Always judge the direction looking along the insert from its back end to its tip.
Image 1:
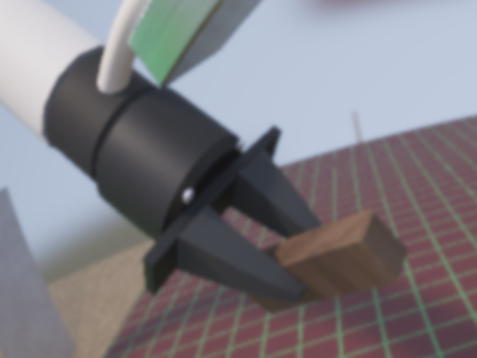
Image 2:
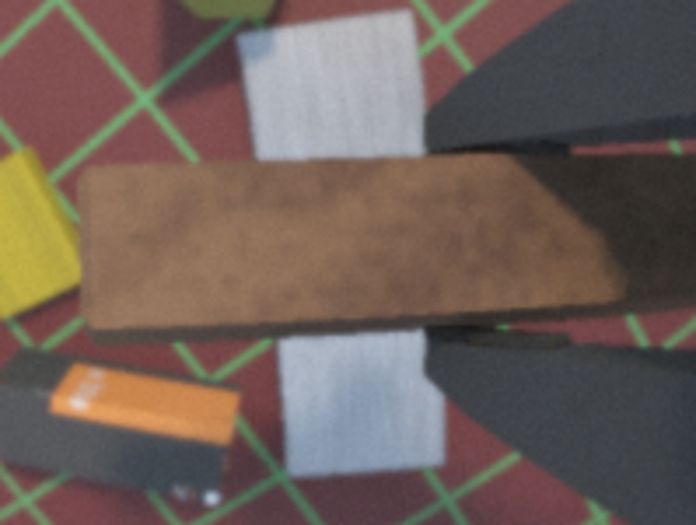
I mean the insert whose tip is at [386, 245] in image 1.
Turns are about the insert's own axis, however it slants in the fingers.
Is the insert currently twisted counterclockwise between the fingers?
no
